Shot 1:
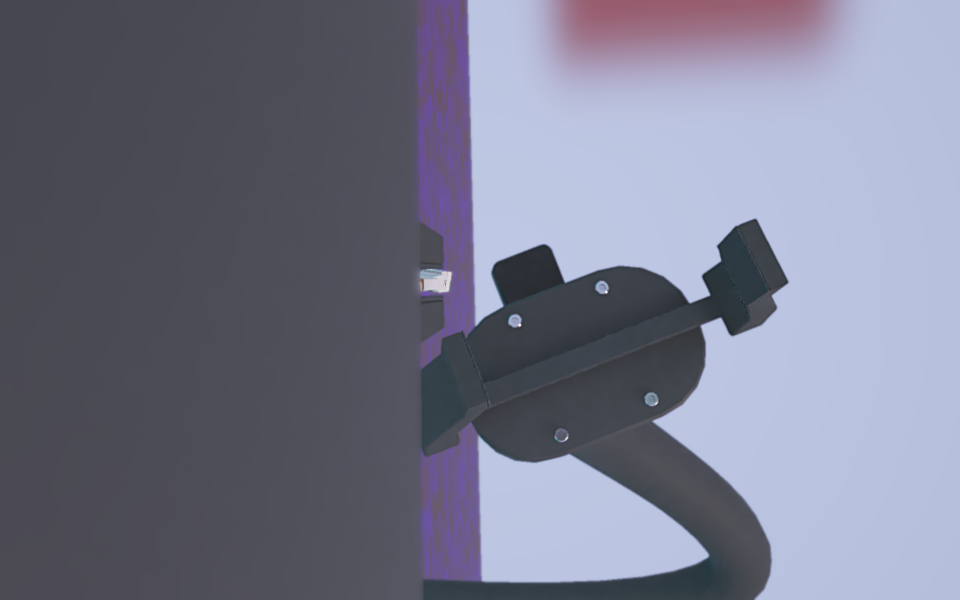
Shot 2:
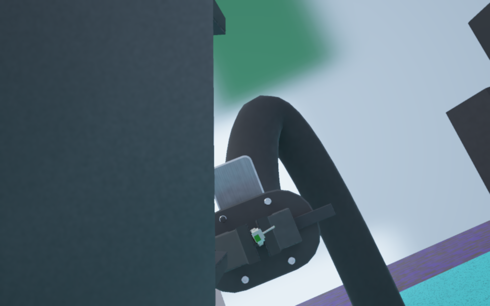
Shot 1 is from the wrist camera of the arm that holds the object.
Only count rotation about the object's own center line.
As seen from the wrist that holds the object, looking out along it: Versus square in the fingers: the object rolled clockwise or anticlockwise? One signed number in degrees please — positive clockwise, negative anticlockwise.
9
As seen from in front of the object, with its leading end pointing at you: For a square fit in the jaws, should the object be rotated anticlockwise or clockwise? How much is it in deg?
clockwise, 9°
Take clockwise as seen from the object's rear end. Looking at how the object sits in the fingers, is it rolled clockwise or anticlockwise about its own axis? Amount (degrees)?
clockwise, 9°
